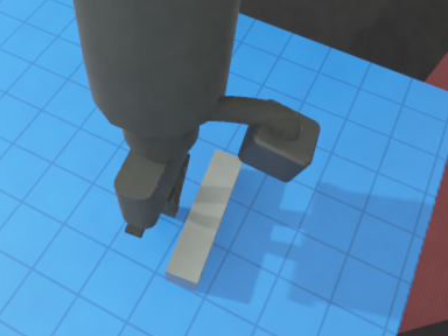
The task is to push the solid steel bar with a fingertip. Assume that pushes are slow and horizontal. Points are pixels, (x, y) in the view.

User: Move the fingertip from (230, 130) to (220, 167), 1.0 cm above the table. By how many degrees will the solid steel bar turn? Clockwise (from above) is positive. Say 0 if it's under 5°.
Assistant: 0
